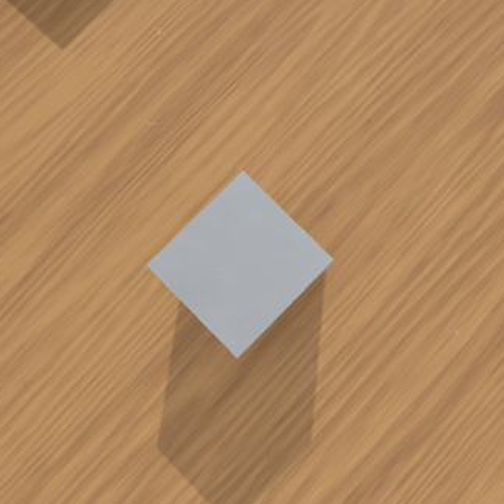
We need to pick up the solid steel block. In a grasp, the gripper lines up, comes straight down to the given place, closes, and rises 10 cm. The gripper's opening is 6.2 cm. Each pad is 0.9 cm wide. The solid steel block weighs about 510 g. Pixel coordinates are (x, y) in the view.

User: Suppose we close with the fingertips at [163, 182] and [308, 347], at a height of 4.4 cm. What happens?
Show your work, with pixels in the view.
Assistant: Way in: clear.
The fingers overlap it by 0.7 cm from their tips.
Width at the pads: 3.5 cm
Once gripped, the pads press on it head-on.
Weight: about 510 g
Center of mass: [248, 267], 0.2 cm horizontally from the middle of where it's gripped
The pads can hold that.
Answer: It's held firmly, and lifts cleanly.
